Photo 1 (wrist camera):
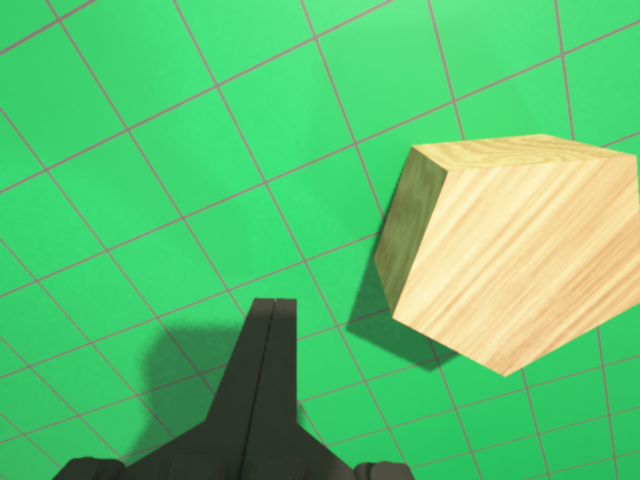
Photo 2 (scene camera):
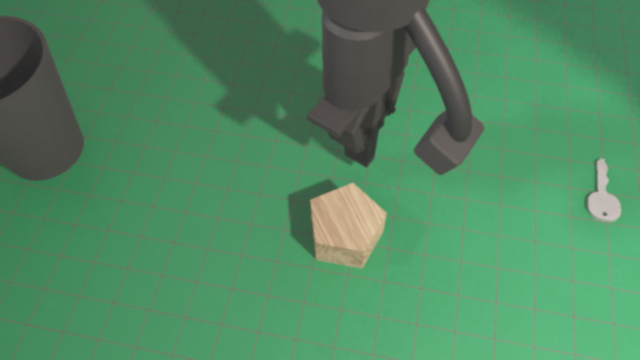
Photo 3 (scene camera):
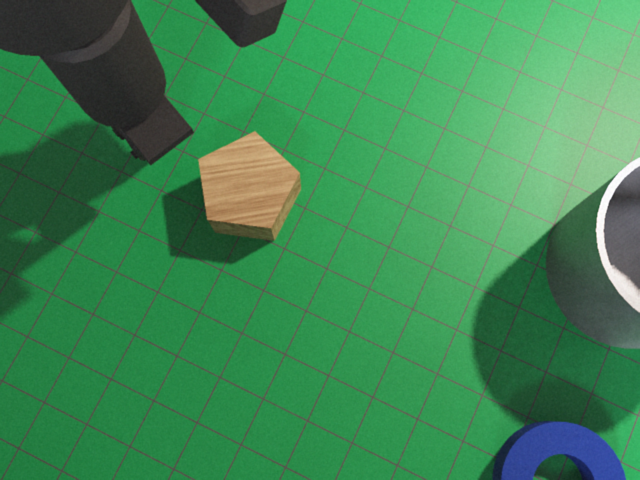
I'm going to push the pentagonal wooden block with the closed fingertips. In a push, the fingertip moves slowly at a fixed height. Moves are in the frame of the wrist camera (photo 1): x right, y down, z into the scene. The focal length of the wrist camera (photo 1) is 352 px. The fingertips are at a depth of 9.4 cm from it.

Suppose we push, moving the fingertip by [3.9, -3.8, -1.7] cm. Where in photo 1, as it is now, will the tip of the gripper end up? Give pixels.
[442, 180]

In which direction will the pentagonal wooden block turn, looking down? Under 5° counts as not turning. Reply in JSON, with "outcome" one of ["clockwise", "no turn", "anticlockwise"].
{"outcome": "clockwise"}
